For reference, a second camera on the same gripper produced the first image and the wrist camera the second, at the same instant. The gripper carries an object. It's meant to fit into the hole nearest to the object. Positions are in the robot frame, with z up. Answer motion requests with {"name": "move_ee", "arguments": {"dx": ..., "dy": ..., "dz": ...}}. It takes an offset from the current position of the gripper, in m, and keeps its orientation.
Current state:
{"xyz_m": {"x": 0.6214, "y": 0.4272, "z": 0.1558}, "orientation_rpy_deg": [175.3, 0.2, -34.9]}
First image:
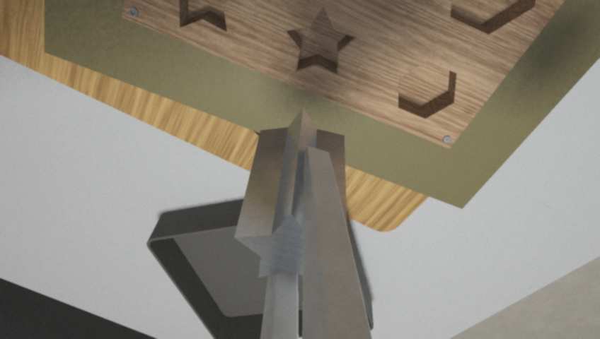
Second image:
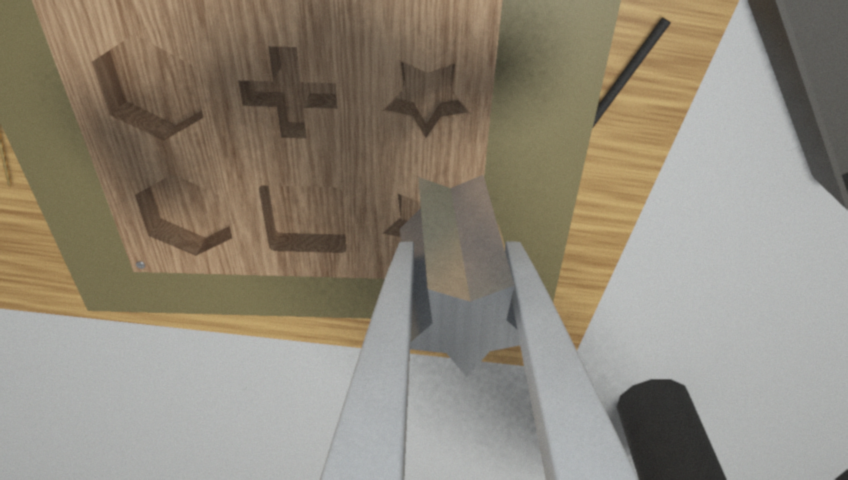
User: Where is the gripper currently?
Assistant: {"x": 0.6214, "y": 0.4272, "z": 0.1558}
